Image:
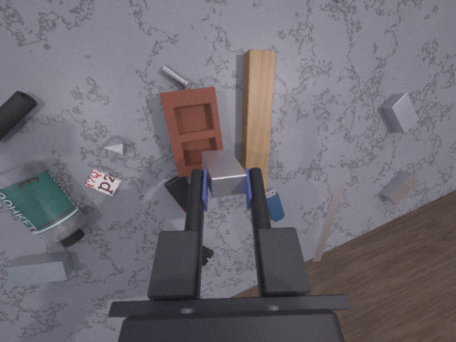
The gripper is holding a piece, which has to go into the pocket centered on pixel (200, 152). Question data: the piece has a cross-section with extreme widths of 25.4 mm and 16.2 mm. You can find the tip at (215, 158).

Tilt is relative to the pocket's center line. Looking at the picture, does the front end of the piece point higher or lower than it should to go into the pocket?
higher
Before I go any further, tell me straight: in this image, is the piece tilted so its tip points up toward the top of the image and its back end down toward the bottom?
Yes
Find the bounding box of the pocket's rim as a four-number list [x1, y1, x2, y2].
[181, 137, 218, 166]
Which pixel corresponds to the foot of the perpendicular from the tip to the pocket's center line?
(202, 156)
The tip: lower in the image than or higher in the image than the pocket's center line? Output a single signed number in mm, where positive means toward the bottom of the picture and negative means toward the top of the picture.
2.6
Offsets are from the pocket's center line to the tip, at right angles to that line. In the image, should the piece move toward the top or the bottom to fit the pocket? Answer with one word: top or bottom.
top
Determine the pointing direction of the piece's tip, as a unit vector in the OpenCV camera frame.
[-0.26, -0.47, 0.85]
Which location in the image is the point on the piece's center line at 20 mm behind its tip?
(220, 168)
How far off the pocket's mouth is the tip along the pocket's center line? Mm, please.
Hard to tell from nearly end-on: about 6 to 26 mm. A side view would settle it.
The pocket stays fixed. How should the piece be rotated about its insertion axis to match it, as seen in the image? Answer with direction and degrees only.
counterclockwise 6 degrees
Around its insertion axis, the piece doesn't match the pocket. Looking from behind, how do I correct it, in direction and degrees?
Counter-clockwise by 6°
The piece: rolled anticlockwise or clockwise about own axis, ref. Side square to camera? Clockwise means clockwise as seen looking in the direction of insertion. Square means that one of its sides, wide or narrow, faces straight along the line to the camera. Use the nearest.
clockwise
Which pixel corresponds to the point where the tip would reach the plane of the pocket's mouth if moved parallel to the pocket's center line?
(212, 154)
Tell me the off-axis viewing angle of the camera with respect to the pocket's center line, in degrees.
14 deg
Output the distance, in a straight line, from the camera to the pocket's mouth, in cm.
19.0 cm
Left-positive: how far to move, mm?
12.0 mm
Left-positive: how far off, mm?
-12.0 mm
